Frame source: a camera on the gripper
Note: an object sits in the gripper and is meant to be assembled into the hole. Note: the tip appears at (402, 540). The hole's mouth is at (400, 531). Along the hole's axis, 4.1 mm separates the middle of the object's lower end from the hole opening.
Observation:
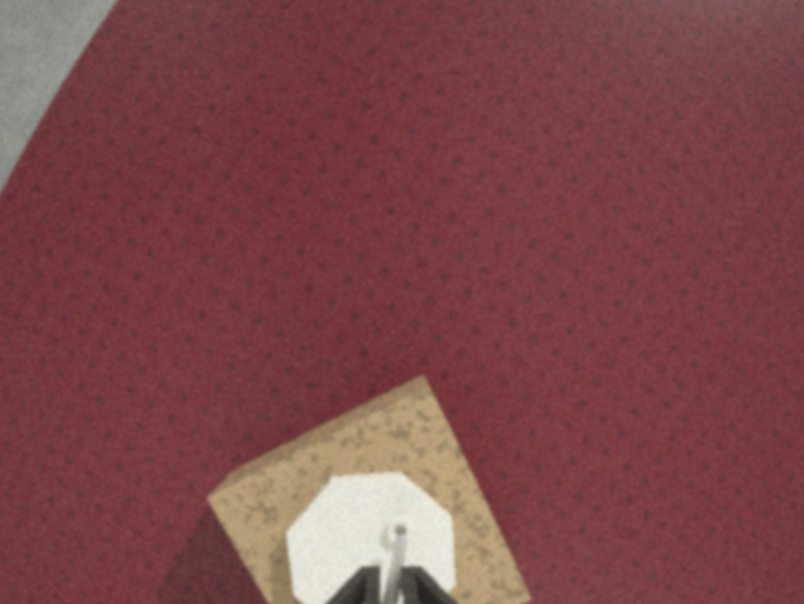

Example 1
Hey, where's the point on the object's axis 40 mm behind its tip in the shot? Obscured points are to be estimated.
(390, 600)
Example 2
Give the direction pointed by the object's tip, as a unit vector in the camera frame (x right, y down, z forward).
[0.09, -0.21, 0.97]
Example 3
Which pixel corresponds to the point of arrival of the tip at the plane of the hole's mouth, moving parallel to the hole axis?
(401, 534)
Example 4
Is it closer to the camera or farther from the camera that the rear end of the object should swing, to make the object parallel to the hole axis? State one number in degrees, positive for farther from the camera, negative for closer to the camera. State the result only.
1
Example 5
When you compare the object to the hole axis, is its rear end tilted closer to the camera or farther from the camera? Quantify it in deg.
closer, 1°
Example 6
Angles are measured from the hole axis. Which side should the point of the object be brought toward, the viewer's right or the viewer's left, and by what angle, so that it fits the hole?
The viewer's left, 4°
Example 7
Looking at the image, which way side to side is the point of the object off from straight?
Right
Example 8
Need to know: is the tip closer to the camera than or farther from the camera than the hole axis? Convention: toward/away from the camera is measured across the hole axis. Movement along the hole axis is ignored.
farther
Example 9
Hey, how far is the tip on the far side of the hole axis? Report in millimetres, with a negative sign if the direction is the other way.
1
